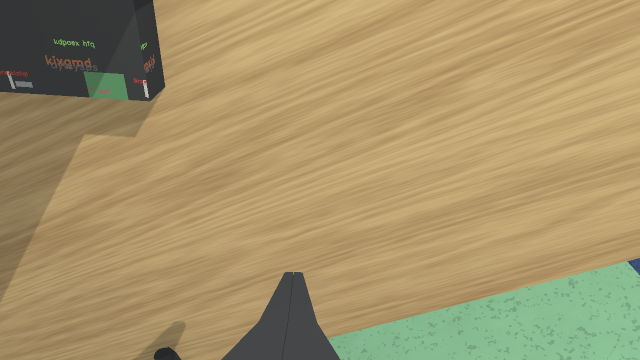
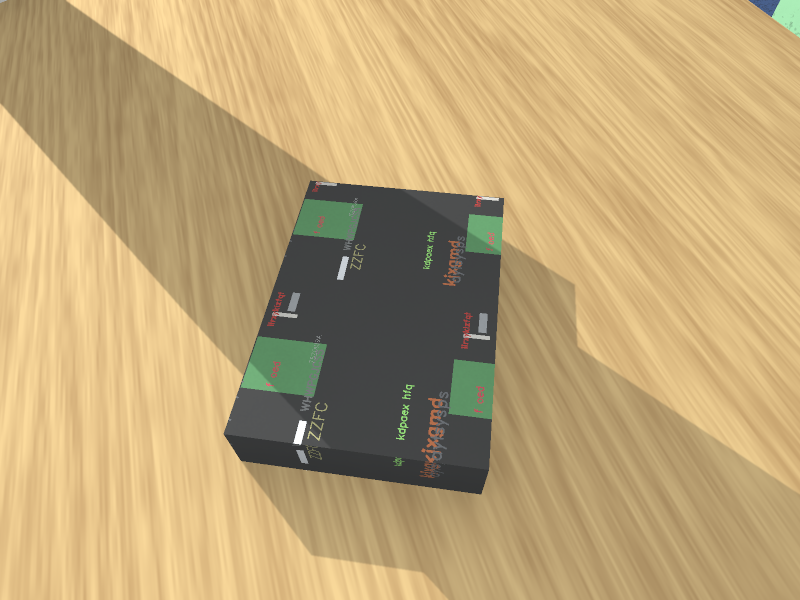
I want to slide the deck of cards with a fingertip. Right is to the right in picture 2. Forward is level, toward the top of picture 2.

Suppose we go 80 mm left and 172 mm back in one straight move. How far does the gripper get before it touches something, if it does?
All the way
